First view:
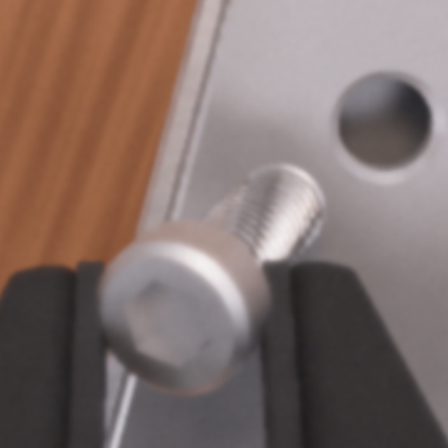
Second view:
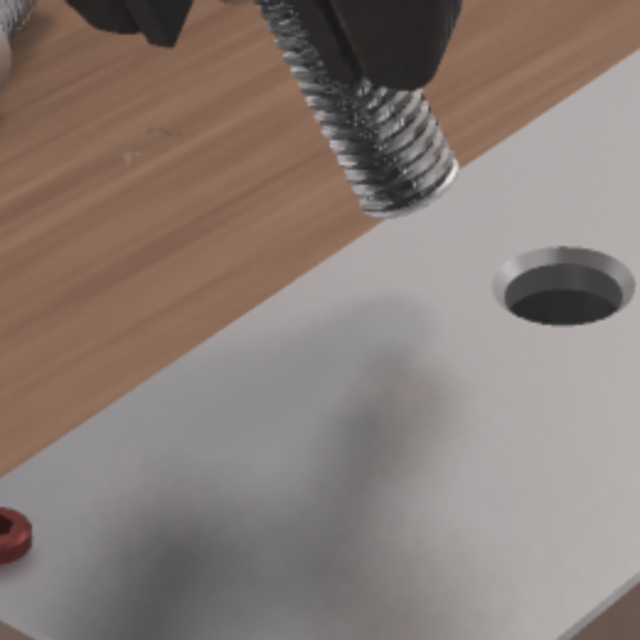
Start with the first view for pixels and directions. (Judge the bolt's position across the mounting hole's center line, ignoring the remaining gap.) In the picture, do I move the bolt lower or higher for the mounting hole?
Move it higher in the picture.
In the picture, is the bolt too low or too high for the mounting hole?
It's too low in the picture.
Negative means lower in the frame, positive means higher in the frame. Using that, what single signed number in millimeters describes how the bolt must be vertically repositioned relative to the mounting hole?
+5 mm
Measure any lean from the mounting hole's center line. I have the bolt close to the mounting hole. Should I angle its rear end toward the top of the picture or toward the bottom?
Top
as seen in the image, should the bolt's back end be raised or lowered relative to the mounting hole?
it should be raised.
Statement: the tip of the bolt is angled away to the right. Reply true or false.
true
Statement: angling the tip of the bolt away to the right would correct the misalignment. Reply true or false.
false
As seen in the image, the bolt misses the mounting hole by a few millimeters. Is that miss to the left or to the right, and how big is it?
To the left, 10 mm
